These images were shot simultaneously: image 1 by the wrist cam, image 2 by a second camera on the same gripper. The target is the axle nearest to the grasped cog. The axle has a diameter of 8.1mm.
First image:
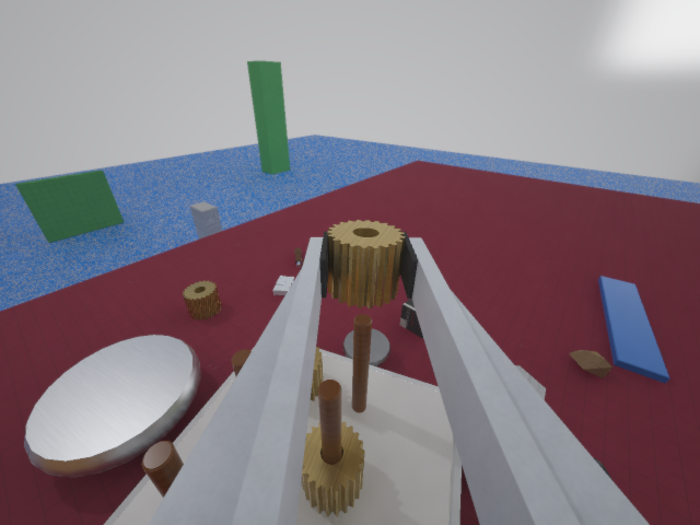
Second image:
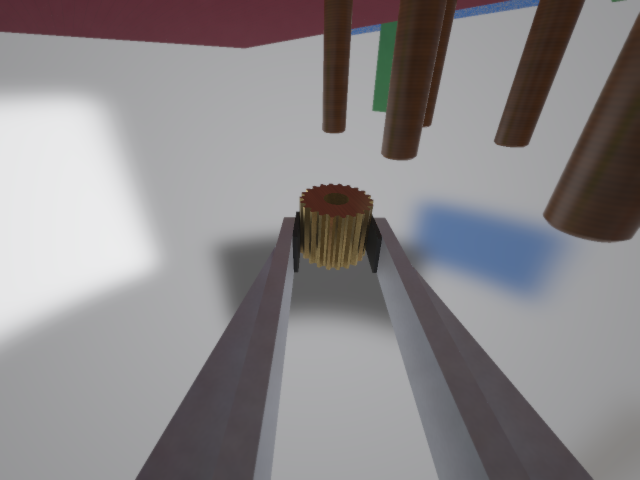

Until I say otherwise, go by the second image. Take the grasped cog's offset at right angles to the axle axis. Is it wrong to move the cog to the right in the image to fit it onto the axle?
Yes
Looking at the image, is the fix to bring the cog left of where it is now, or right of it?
The fix is to bring it left.
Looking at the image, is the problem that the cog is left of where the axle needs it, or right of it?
It's right of it.
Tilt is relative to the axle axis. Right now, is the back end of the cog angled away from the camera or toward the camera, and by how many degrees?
Away from the camera, 4.4 degrees
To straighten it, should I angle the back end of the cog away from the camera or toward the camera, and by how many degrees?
Toward the camera, 4.4 degrees
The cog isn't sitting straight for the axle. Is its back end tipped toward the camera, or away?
Away
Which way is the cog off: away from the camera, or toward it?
toward
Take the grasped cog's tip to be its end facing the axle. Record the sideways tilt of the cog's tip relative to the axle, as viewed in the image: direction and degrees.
Right, 1.8°
